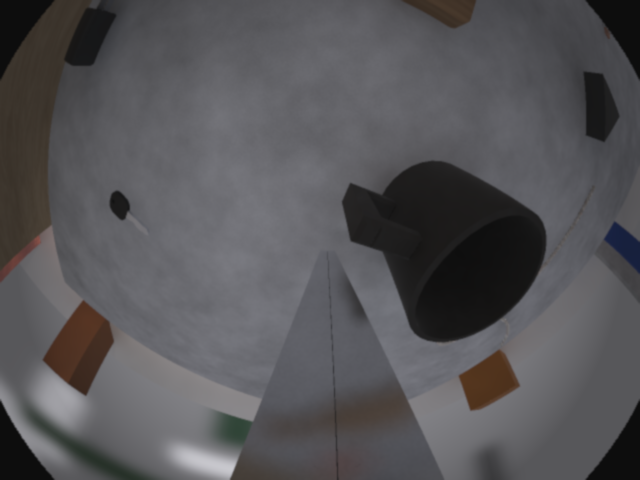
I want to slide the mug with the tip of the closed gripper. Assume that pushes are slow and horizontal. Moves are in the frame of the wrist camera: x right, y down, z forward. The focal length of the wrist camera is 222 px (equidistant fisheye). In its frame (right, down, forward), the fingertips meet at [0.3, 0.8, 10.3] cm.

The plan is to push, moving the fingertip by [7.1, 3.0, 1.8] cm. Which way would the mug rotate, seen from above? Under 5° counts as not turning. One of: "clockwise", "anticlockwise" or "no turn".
anticlockwise

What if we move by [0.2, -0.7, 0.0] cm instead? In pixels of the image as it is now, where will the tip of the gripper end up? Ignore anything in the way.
[332, 242]

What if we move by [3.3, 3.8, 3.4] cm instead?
[375, 309]
